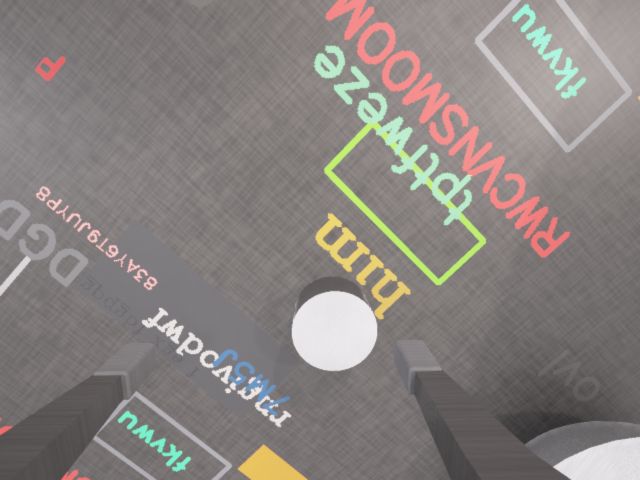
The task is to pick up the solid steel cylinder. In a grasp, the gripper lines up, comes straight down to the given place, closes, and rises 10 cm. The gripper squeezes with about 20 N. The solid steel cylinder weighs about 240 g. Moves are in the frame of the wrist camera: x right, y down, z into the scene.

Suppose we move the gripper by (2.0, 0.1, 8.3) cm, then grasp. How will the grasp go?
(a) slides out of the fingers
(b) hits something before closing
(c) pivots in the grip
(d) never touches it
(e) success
e

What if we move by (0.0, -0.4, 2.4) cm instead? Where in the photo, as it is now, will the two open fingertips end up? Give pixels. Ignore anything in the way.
(190, 319) and (379, 317)

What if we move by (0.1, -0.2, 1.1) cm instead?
(176, 336) and (389, 334)

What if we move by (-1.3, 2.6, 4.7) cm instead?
(180, 378) and (339, 376)

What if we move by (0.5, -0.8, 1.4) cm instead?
(195, 314) and (400, 312)

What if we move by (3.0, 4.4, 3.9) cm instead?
(281, 432) and (448, 429)

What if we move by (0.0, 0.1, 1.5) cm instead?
(179, 341) and (383, 339)

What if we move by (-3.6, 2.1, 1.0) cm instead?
(57, 410) and (273, 407)
